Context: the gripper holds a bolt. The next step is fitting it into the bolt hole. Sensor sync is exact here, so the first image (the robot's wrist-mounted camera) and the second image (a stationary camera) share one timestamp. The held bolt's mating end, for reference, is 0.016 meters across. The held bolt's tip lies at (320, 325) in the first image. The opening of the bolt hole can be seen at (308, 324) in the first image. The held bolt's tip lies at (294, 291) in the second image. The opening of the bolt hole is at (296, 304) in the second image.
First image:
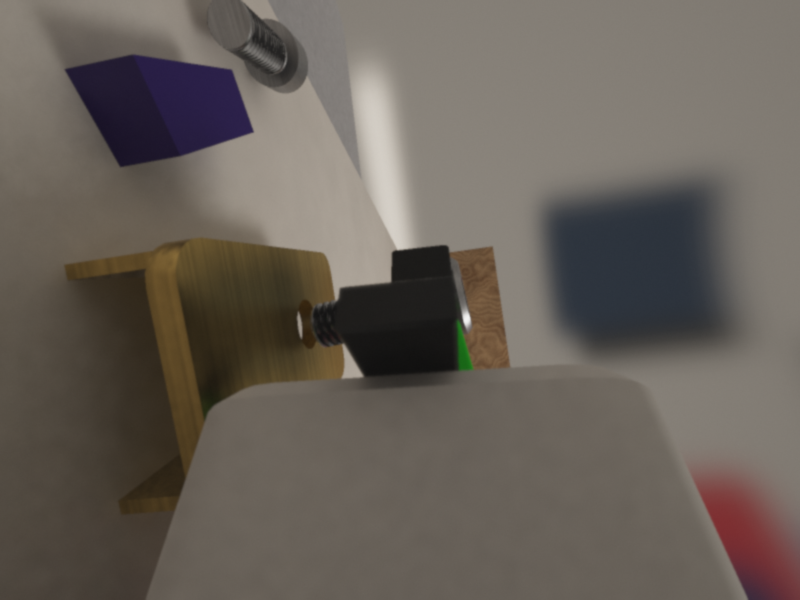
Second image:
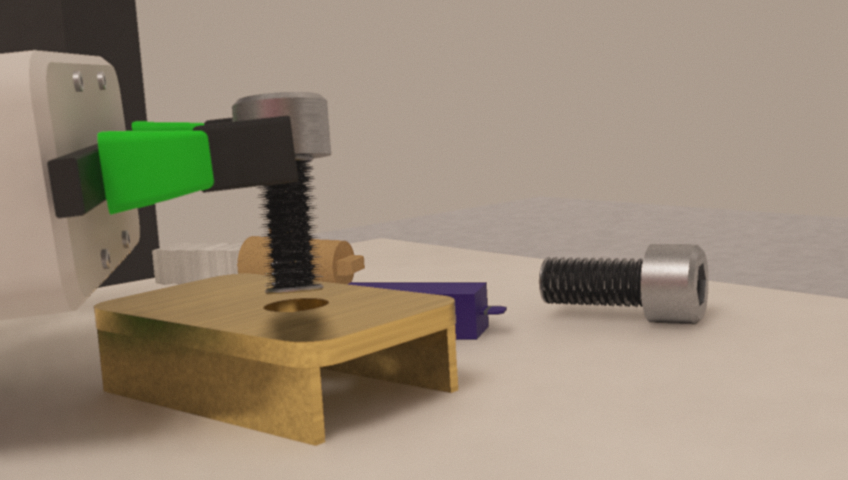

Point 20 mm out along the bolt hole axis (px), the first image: (364, 316)
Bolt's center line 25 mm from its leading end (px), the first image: (388, 311)
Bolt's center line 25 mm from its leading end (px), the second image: (286, 196)
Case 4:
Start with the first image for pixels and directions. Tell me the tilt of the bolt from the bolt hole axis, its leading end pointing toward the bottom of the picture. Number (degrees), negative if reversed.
5
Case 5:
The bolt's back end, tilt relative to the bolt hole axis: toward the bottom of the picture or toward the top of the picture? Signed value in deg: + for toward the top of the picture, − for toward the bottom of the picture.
5
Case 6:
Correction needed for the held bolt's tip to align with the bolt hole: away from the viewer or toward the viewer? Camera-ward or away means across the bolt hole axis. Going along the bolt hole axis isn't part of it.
Toward
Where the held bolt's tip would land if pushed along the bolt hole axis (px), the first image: (310, 327)
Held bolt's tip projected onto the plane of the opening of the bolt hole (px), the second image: (295, 306)
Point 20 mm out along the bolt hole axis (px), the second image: (290, 229)
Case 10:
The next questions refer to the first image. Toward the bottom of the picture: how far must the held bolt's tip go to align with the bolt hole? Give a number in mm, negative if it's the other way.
-1.2
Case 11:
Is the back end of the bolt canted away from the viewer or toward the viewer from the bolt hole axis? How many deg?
7° toward
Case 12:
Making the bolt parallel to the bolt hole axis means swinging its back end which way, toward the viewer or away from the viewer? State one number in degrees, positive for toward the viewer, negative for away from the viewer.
-7
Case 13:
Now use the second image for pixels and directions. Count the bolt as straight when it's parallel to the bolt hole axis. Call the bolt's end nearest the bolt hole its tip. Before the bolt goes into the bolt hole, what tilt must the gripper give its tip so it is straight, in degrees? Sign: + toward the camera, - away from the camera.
-9°
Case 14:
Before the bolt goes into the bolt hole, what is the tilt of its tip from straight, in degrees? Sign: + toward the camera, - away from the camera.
+9°
